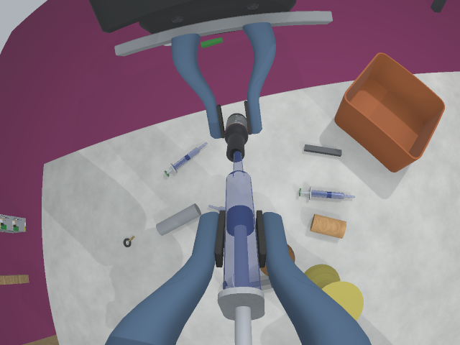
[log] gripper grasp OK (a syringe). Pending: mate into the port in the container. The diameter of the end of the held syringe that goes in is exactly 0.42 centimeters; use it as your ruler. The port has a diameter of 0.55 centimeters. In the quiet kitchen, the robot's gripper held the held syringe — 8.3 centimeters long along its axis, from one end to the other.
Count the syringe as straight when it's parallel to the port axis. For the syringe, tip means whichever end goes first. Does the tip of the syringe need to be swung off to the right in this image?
Yes.
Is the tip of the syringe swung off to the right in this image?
No.
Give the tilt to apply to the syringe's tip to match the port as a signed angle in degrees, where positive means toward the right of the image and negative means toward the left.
+2°
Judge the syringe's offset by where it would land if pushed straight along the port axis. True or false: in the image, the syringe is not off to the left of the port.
True
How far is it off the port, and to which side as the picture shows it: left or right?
1.0 mm to the right
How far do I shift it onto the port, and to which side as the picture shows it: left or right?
1.0 mm to the left
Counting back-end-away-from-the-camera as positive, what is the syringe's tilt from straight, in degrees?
7 degrees
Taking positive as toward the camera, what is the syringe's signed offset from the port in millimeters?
+1.1 mm
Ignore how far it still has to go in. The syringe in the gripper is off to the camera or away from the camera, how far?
To the camera, 1.1 mm.
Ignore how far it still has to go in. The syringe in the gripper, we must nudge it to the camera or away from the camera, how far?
Away from the camera, 1.1 mm.
